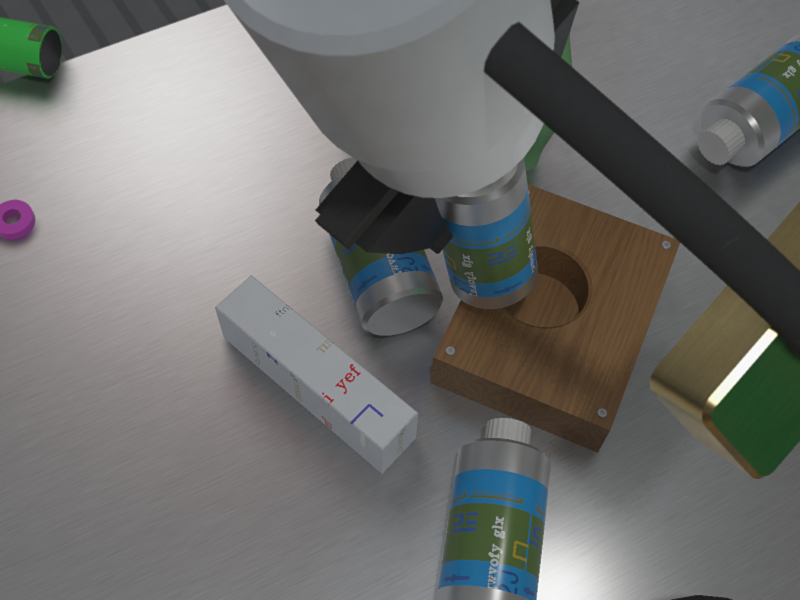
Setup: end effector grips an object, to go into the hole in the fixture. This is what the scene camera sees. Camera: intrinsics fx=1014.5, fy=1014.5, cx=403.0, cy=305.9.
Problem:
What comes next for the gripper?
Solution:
Tilt the object's upper end 13 deg to the right and 5 deg toward the viewer, pivoting on its lower end. Shift the object 0.021 m to the right and 0.007 m away from the viewer. Then guide it straight in.
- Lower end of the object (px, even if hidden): (494,276)
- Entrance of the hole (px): (542,284)
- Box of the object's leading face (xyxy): [455, 245, 533, 307]
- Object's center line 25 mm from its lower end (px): (487,239)
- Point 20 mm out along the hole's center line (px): (549,260)
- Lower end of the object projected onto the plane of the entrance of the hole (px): (491,286)
